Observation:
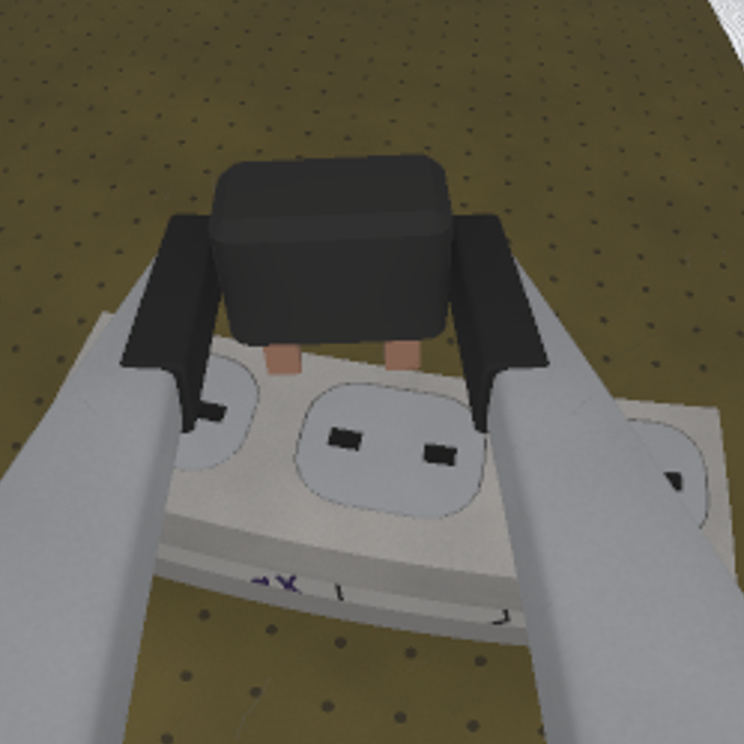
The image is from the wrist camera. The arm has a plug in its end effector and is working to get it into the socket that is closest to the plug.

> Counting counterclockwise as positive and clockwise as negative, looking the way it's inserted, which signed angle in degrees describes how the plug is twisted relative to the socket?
12°
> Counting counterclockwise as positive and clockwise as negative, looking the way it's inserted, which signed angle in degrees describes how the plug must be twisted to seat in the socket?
-12°
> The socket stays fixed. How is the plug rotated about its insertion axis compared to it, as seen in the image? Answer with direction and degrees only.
counterclockwise 12 degrees
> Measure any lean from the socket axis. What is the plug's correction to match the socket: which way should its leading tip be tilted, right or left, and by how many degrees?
Left, 4 degrees
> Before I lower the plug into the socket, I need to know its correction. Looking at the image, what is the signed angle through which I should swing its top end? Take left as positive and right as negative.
-4°
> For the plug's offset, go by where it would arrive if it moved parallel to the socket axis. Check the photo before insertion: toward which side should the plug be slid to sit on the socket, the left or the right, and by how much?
The right, 11.6 mm
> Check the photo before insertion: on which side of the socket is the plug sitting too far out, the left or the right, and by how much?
The left, 11.6 mm
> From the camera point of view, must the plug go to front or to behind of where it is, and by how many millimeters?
To behind, 5.3 mm
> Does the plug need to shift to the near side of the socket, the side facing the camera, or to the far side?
far
